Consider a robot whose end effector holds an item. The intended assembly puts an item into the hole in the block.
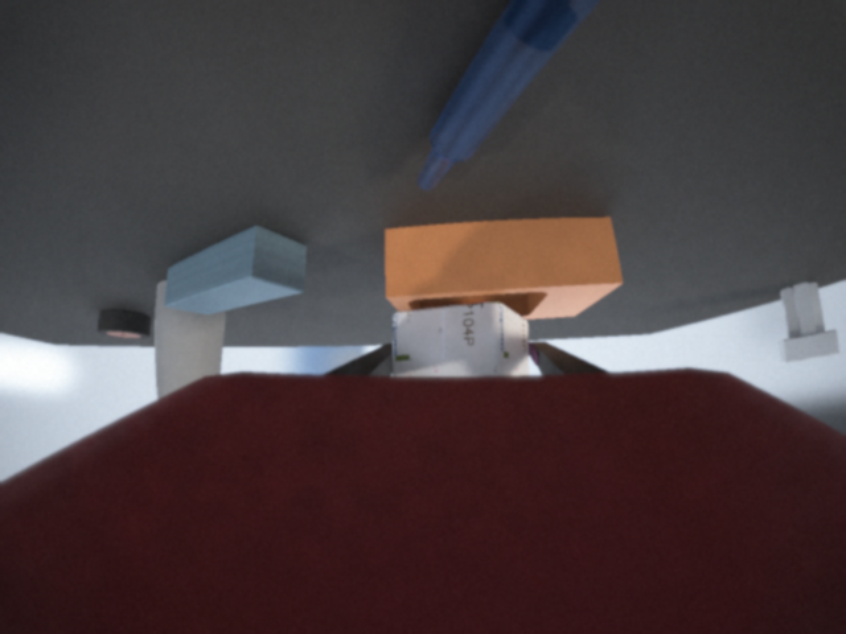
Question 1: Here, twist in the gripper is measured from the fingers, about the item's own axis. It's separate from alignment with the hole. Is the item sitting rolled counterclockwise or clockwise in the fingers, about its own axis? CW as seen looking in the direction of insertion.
Counterclockwise

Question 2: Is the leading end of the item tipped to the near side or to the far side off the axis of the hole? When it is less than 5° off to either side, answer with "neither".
neither

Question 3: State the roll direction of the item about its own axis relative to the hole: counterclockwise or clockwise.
Counterclockwise

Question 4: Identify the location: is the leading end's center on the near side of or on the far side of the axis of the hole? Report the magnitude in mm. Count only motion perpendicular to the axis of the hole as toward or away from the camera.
Unclear from this view: probably between 5 mm to the near side and 7 mm to the far side. I'd look again from closer, or from another side.

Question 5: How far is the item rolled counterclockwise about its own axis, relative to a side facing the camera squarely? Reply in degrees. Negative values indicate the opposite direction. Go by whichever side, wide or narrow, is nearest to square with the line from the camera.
+23

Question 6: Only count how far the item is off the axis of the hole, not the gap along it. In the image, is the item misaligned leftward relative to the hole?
Yes

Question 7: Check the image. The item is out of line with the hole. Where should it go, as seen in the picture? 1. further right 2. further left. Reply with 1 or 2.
1

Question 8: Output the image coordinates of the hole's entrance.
(476, 309)

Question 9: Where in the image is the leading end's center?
(464, 316)

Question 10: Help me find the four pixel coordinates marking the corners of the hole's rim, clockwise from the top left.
(404, 300), (551, 290), (528, 316), (422, 323)

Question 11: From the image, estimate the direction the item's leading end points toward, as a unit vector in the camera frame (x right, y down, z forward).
[0.01, -0.98, 0.19]

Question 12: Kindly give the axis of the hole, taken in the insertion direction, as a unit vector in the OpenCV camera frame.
[-0.04, -0.98, 0.18]

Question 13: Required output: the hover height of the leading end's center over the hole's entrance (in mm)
2

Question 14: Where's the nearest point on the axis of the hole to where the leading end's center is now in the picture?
(477, 313)

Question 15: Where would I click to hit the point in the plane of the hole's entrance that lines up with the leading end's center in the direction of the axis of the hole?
(464, 313)
